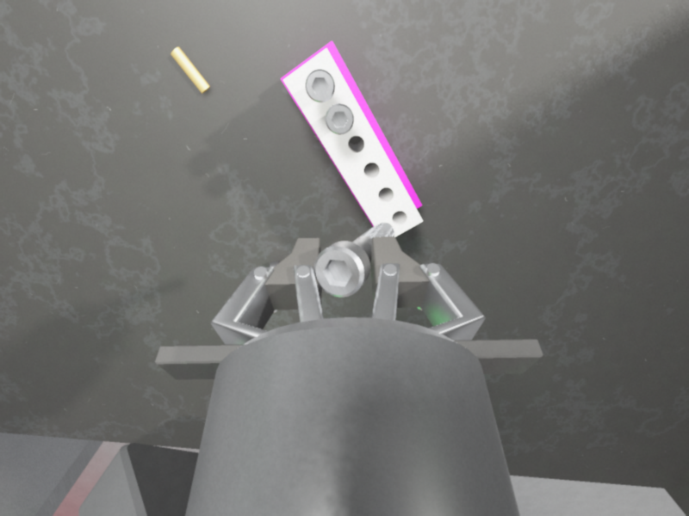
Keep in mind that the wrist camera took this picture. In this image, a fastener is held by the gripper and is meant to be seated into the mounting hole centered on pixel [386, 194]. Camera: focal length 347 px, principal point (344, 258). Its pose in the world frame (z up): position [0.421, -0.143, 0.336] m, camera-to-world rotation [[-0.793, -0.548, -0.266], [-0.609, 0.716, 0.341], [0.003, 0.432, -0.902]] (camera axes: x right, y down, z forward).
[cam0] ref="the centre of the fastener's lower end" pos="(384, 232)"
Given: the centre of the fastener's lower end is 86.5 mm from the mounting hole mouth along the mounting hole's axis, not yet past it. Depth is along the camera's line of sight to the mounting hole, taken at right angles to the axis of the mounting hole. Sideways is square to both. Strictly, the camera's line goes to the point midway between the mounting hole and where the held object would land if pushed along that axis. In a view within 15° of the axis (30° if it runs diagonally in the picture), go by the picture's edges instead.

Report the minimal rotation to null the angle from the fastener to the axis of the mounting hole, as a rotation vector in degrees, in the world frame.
[4, -21, 0]
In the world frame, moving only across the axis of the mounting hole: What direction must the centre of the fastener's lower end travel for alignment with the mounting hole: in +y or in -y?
-y
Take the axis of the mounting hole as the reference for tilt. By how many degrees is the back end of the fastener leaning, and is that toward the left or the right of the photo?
13.7°, toward the left.
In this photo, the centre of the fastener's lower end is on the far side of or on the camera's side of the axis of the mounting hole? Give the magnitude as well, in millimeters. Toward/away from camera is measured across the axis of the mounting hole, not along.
Camera's side, 6 mm
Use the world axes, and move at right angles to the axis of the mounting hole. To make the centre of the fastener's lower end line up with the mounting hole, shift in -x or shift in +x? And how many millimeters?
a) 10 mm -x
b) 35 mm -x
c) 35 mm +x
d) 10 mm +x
a
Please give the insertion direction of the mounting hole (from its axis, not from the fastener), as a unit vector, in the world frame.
[0.00, 0.00, -1.00]
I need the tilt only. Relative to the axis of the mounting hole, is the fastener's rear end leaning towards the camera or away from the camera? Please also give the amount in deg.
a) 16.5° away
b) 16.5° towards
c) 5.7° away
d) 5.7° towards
b
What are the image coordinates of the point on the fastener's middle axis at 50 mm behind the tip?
(359, 254)
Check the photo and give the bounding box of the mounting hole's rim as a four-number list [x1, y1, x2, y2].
[378, 187, 394, 202]
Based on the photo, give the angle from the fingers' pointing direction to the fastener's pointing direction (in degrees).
41.2°
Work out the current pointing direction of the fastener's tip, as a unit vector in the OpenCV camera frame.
[0.32, -0.25, 0.91]
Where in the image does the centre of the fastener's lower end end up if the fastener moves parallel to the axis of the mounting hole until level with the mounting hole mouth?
(372, 191)
